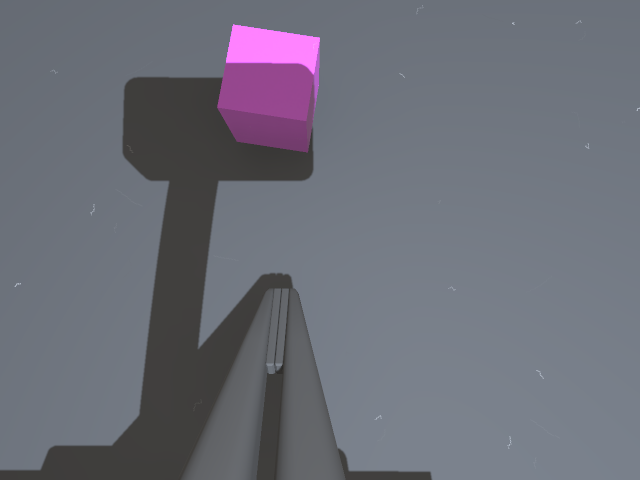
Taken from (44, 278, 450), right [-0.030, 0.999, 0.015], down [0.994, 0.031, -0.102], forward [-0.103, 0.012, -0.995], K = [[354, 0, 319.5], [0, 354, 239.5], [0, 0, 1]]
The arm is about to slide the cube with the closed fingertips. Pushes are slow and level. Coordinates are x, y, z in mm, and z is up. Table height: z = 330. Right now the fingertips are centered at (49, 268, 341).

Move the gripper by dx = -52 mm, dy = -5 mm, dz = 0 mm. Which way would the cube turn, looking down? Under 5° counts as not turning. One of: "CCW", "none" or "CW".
none

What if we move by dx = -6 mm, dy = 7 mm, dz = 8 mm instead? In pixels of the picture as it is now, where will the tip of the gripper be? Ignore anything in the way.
(306, 274)

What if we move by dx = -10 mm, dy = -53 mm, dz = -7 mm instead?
(122, 256)
